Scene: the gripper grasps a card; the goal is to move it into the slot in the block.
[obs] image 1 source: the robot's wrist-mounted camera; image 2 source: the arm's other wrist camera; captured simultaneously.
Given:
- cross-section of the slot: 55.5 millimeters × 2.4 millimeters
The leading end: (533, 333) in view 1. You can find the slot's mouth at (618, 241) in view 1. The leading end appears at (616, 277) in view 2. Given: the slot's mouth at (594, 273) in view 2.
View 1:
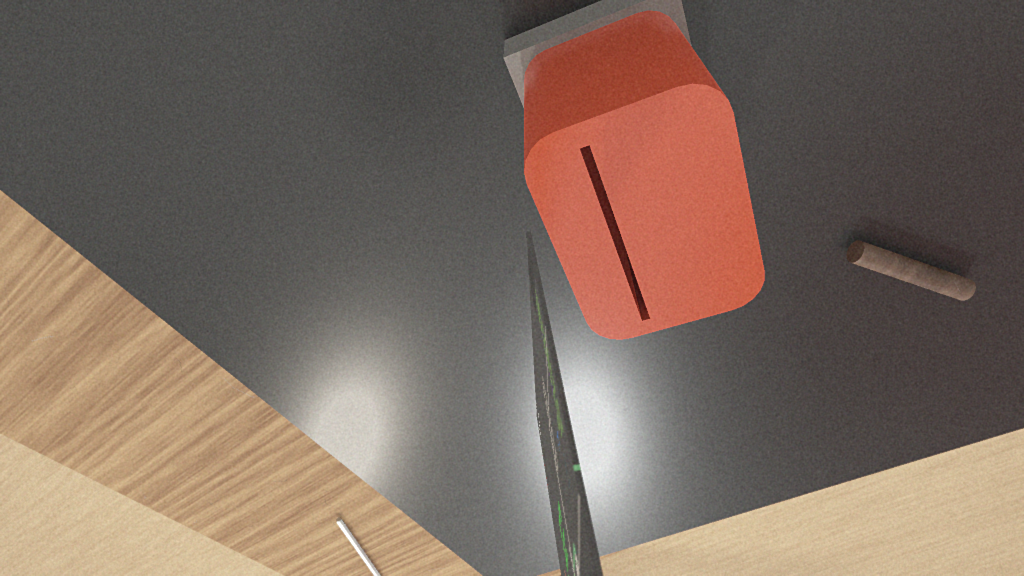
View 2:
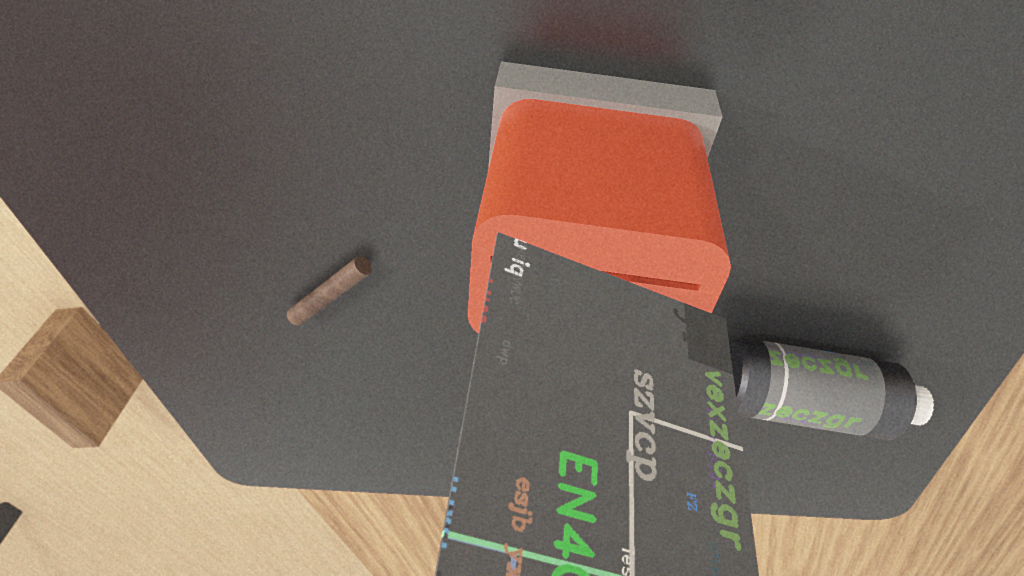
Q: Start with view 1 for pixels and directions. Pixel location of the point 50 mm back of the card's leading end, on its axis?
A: (567, 527)
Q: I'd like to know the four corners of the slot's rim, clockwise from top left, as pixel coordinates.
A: (579, 148), (589, 145), (650, 318), (641, 320)
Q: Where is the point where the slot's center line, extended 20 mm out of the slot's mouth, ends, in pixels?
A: (628, 290)
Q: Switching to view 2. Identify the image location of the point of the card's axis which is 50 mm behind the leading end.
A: (613, 515)
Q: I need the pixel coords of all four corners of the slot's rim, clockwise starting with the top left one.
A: (490, 255), (700, 284), (697, 290), (490, 262)
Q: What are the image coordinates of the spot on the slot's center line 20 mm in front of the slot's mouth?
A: (594, 329)
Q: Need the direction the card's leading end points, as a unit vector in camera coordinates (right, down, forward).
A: [0.11, -0.76, 0.64]
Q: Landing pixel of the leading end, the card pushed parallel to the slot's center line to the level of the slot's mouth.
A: (614, 203)
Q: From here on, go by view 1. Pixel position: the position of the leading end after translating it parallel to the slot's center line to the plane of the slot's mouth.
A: (532, 267)
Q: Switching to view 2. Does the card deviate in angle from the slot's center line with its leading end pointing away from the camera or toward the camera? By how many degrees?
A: toward, 6°
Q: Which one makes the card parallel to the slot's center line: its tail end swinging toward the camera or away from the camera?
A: toward
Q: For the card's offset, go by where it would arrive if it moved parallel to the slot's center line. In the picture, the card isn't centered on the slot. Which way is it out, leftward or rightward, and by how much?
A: Rightward, 5.0 mm
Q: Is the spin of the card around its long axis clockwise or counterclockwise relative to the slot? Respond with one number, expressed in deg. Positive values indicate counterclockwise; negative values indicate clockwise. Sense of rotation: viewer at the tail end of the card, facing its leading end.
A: -18
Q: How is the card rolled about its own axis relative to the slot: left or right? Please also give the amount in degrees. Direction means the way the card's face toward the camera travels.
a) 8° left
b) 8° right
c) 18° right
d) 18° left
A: c
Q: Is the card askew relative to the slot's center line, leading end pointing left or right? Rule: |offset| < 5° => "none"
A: none
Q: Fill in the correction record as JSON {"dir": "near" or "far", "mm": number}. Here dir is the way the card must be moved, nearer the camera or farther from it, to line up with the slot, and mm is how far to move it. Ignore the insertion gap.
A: {"dir": "far", "mm": 22.4}
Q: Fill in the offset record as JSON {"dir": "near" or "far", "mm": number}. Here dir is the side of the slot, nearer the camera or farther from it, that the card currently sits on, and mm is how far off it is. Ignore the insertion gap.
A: {"dir": "near", "mm": 22.4}
